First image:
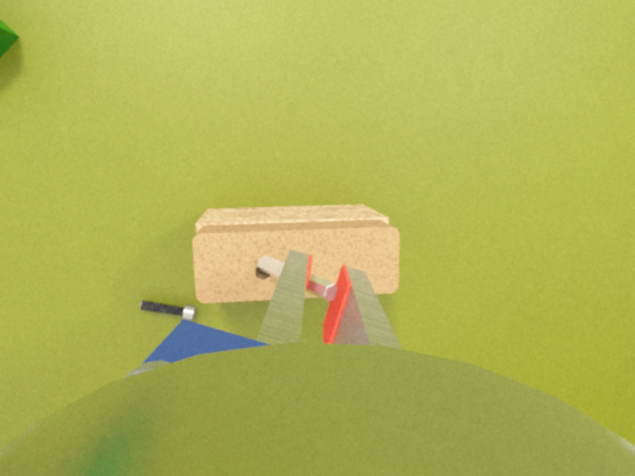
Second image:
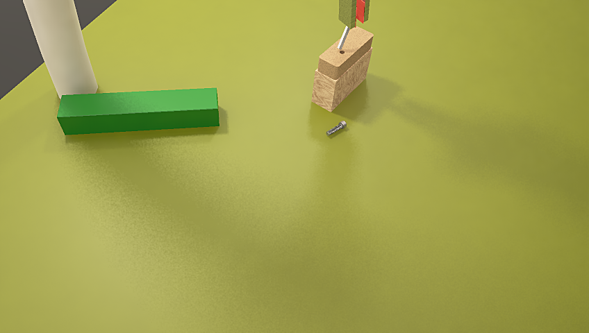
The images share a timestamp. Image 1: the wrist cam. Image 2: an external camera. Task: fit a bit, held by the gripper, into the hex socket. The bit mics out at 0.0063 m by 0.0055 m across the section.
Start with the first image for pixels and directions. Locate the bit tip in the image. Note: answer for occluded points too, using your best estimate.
(263, 262)

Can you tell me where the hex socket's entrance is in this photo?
(263, 272)

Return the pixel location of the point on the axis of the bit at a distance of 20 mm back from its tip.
(289, 273)

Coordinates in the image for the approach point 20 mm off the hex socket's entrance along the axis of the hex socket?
(263, 285)

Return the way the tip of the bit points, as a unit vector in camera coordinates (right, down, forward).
[-0.56, -0.17, 0.81]

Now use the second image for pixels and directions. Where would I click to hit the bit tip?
(339, 48)

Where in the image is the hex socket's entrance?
(342, 52)

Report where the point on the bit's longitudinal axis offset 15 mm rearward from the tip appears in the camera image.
(344, 37)

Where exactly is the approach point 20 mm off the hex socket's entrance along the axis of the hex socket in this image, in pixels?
(344, 38)

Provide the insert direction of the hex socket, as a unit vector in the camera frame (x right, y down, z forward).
[-0.06, 0.62, 0.78]

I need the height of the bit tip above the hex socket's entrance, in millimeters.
2.8

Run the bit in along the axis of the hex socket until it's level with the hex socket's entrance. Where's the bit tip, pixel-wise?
(339, 50)

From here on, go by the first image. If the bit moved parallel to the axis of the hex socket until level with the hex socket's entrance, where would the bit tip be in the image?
(263, 261)

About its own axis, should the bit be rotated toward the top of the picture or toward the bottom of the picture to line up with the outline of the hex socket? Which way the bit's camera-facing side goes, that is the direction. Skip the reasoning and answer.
down

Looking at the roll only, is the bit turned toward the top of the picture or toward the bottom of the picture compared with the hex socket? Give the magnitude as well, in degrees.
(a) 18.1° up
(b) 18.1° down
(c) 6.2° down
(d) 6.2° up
a

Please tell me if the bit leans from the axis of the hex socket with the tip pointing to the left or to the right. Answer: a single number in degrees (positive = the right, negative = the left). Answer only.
-26.9

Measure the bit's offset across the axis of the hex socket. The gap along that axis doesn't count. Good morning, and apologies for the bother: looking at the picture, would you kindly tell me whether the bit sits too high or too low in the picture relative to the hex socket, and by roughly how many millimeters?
Too high, by 4.7 mm

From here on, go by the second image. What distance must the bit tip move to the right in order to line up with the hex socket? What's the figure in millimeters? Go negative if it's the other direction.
4.0

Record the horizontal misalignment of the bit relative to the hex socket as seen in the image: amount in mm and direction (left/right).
4.0 mm left

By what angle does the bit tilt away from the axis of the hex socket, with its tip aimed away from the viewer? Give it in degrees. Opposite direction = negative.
-23.7
